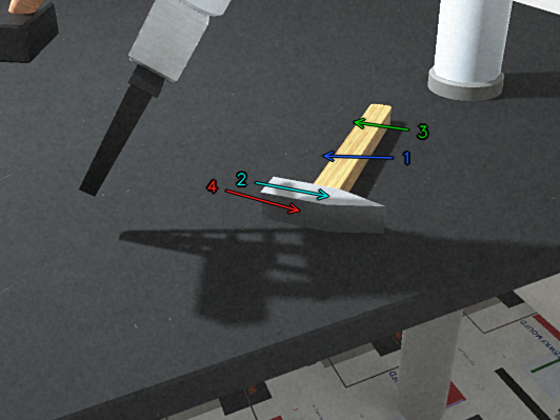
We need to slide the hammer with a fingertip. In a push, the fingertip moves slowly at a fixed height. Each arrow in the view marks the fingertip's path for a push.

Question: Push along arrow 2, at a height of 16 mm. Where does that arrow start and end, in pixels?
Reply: From [255, 182] to [327, 196]

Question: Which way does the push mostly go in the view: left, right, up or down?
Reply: right

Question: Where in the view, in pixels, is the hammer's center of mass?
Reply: [318, 198]

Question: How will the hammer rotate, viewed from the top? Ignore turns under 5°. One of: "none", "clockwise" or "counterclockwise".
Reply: none
